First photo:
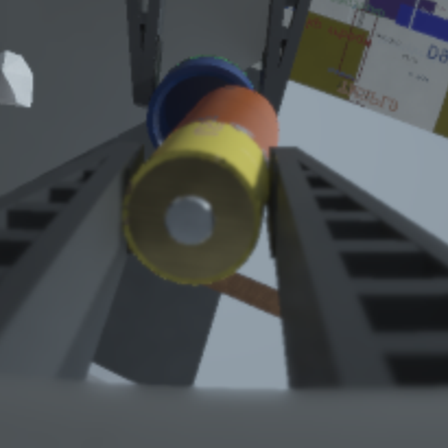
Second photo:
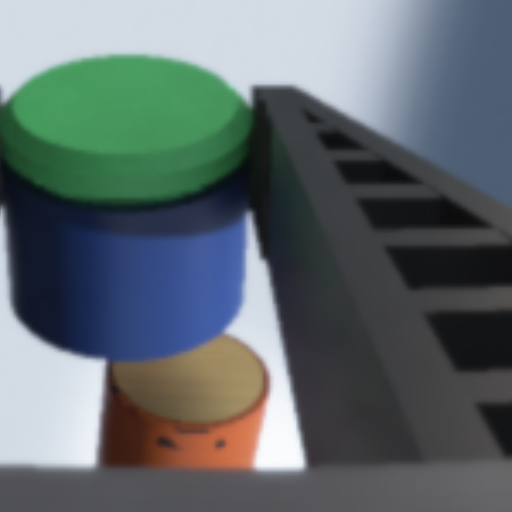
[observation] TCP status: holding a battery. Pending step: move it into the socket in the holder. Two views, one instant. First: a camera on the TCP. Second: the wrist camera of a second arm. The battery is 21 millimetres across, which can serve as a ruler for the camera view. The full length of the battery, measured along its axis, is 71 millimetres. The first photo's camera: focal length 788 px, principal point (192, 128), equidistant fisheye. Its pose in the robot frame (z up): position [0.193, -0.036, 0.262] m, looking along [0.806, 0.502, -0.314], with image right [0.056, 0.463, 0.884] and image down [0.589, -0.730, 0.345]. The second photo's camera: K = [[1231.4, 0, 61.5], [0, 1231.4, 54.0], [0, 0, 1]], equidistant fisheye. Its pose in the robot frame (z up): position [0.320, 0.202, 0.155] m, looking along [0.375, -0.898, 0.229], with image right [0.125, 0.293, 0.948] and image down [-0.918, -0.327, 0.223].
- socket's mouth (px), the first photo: (203, 120)
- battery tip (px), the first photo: (234, 130)
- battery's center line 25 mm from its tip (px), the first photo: (222, 153)
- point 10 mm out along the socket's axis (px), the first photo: (201, 128)
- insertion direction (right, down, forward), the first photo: [0.05, -0.19, 0.98]
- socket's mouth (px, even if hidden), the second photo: (126, 289)
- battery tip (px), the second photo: (188, 372)
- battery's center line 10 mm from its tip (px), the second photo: (179, 431)
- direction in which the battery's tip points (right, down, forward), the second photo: [0.06, -0.91, -0.42]
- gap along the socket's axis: 12 mm
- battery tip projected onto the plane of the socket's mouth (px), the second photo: (190, 293)
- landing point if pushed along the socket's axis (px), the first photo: (234, 121)
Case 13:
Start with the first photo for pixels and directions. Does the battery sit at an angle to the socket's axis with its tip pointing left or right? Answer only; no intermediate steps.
right
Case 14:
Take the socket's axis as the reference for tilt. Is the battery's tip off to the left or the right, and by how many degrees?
The right, 5°
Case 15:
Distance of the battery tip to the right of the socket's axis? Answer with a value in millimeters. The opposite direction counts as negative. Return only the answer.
8
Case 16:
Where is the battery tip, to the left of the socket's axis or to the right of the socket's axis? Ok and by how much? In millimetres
8 mm right
